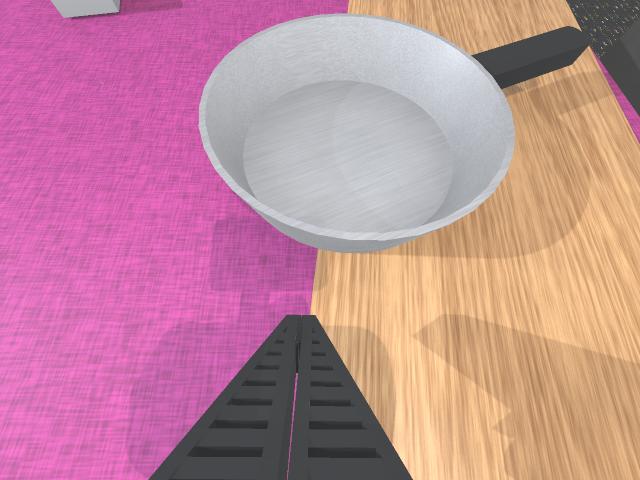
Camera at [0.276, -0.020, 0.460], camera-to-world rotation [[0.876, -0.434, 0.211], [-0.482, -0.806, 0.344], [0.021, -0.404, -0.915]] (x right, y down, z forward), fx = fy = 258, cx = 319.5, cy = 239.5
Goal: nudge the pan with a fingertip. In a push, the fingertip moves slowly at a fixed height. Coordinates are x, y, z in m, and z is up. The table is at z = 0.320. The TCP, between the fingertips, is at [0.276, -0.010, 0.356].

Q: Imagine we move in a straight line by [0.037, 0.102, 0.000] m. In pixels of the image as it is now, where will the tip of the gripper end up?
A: [275, 122]

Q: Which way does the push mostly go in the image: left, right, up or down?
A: up

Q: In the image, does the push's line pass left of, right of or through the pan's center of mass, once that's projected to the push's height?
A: Left of it

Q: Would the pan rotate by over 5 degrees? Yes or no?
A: Yes

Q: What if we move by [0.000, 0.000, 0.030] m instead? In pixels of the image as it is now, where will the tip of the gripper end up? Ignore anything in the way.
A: [296, 319]

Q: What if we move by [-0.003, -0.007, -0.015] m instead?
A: [303, 351]

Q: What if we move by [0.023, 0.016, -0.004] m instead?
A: [331, 268]

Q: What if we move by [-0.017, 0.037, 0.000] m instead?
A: [225, 268]

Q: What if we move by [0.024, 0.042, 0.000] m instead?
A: [306, 216]

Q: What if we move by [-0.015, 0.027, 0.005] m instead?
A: [234, 284]
